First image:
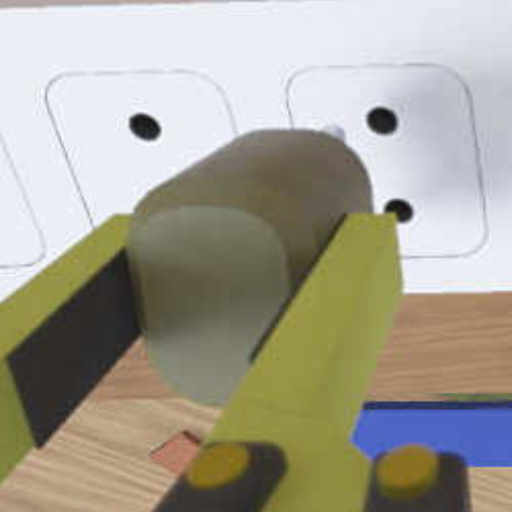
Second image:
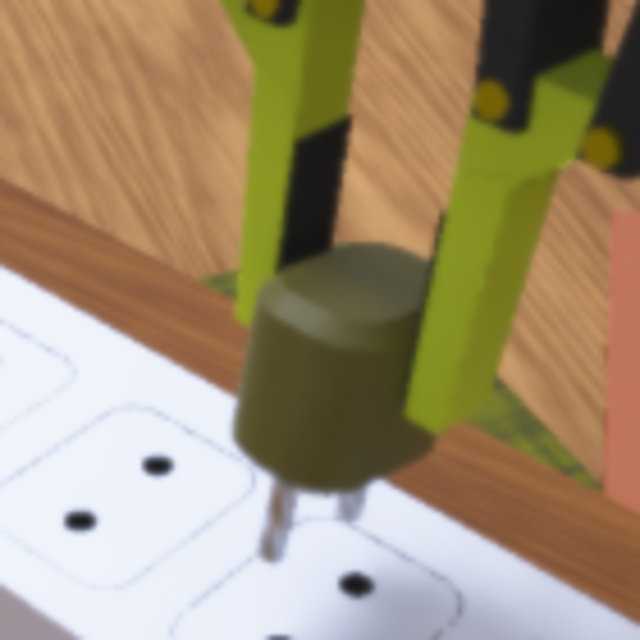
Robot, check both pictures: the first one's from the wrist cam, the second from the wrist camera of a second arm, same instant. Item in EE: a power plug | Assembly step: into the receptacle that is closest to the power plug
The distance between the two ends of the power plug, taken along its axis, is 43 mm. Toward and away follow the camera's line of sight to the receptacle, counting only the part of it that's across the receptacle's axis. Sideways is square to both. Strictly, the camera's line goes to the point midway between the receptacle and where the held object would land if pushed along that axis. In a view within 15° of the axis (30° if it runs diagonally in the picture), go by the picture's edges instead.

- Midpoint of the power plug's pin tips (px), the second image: (309, 536)
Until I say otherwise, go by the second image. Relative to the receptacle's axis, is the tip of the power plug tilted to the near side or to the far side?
Near side
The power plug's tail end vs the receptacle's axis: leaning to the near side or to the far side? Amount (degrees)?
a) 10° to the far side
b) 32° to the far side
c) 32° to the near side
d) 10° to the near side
a
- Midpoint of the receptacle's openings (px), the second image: (318, 616)
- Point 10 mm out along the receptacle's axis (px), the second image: (323, 570)
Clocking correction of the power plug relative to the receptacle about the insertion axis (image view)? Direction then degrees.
CCW 2 deg
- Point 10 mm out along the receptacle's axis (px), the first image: (375, 196)
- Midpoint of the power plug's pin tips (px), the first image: (339, 189)
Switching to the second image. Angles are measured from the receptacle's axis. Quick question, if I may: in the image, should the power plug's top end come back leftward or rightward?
It should come back 6° leftward.
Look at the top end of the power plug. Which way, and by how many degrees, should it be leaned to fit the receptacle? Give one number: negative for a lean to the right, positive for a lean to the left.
+6°
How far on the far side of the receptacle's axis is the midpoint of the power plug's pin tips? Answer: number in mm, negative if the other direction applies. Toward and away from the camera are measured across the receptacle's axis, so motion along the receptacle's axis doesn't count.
5.2
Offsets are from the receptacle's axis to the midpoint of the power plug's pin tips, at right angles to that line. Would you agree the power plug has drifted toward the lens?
No
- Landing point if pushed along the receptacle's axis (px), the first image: (359, 155)
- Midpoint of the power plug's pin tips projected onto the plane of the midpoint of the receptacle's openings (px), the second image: (303, 591)
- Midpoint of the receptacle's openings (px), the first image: (390, 167)
